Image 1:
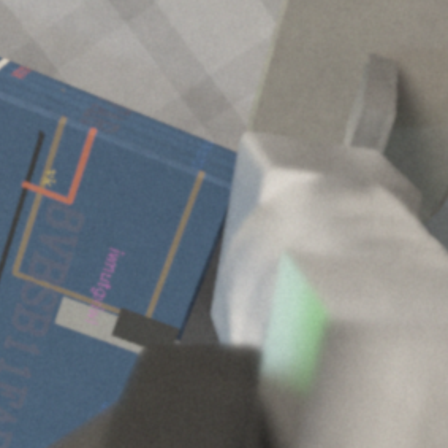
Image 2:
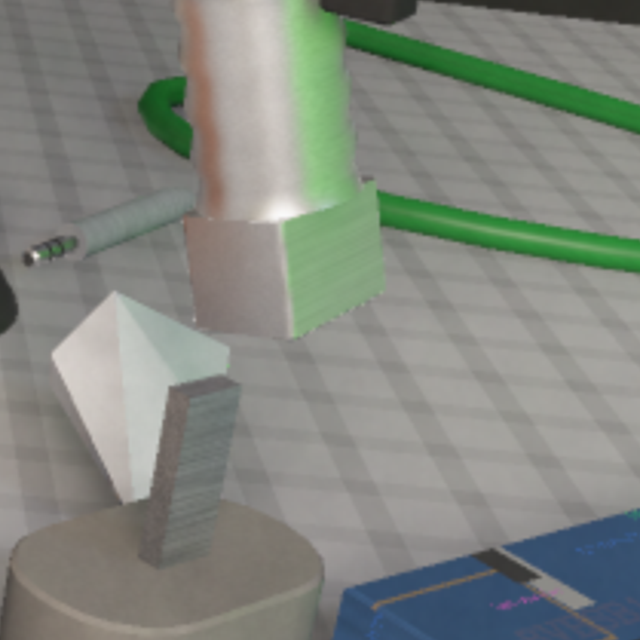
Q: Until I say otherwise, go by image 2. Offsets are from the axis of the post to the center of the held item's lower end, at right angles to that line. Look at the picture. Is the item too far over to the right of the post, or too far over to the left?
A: right

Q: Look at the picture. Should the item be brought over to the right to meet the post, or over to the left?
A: left

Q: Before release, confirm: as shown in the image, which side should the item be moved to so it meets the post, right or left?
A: Left

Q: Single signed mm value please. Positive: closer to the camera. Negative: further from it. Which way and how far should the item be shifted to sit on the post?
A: 2.9

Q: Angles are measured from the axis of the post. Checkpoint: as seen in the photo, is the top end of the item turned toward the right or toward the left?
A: left

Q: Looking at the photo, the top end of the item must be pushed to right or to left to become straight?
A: right

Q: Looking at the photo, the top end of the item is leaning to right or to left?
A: left

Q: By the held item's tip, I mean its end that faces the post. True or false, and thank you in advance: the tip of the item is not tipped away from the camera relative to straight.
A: True

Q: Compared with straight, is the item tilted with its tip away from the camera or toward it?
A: It's tilted with its tip toward the camera.

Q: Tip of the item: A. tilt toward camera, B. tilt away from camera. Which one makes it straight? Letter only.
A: B
